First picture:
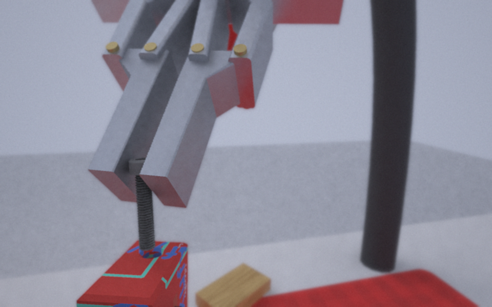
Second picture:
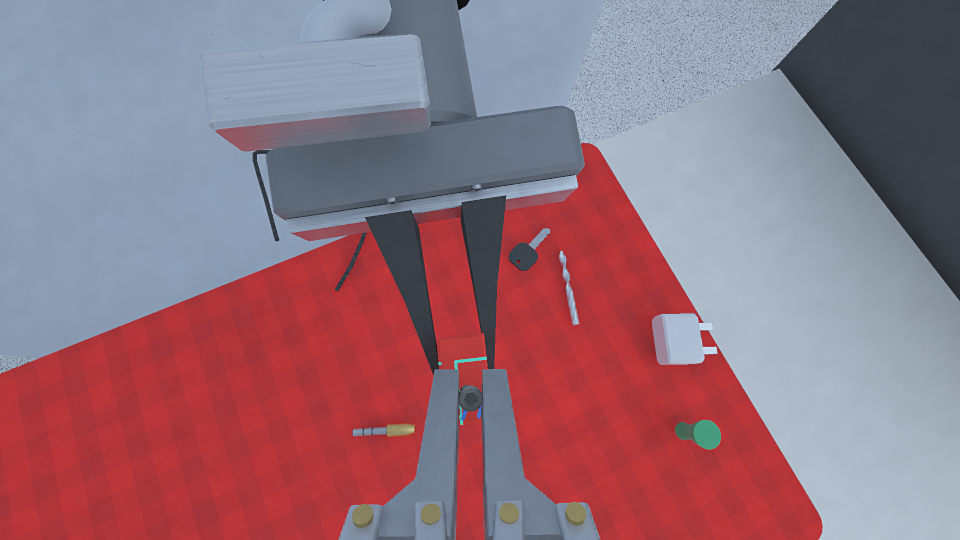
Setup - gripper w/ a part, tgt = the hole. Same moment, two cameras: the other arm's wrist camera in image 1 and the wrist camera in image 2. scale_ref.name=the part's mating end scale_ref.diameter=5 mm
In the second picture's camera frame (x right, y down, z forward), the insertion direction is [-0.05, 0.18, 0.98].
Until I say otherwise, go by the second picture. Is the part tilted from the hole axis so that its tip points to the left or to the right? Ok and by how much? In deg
2° left
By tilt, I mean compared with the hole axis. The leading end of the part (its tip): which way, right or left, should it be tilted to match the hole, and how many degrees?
Right, 2°
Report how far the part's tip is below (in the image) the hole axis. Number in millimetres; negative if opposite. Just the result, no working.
-3
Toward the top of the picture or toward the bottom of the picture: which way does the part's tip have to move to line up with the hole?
down
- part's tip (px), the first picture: (147, 247)
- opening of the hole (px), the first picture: (152, 252)
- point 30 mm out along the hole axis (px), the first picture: (150, 160)
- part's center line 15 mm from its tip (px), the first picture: (144, 200)
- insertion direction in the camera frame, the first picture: [-0.03, 0.99, 0.13]
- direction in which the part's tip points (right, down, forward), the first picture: [0.01, 0.99, 0.13]
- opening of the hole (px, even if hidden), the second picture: (465, 397)
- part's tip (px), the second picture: (466, 391)
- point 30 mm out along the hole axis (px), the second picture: (467, 408)
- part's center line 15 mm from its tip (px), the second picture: (468, 395)
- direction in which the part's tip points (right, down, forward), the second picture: [-0.09, 0.19, 0.98]
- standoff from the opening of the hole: 3 mm
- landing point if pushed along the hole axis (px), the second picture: (466, 390)
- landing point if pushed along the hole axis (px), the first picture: (147, 256)
